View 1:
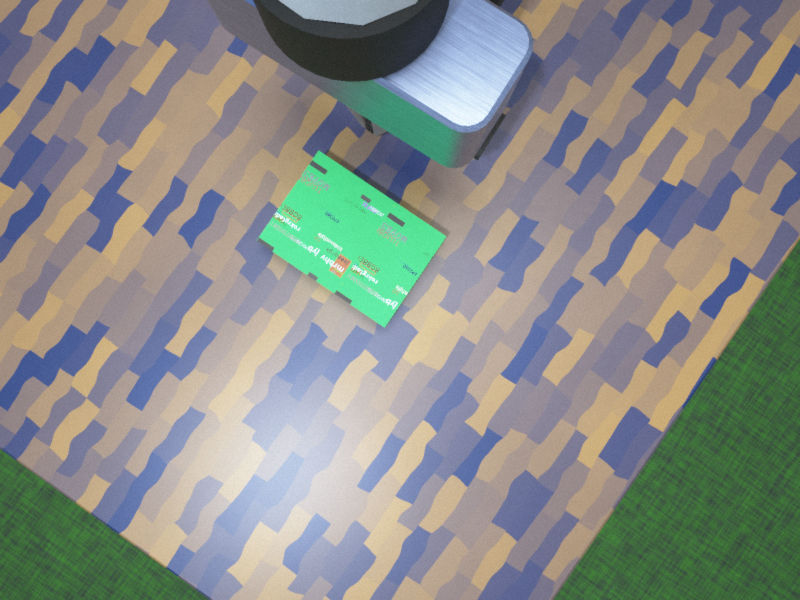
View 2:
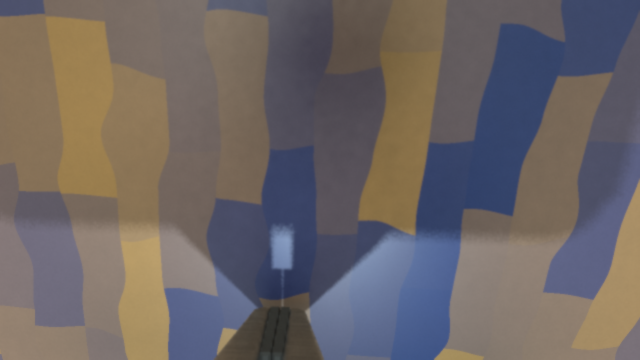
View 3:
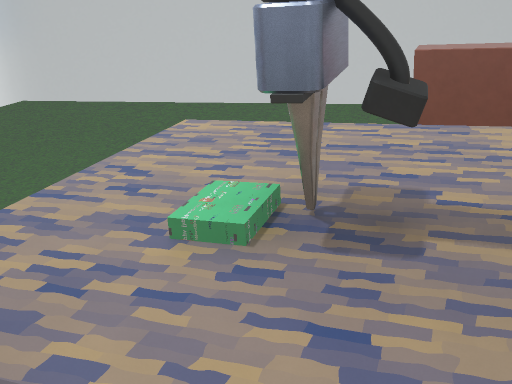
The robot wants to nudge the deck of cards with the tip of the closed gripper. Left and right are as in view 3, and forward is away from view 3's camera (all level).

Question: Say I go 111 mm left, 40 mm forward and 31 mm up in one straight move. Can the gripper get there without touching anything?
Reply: No.
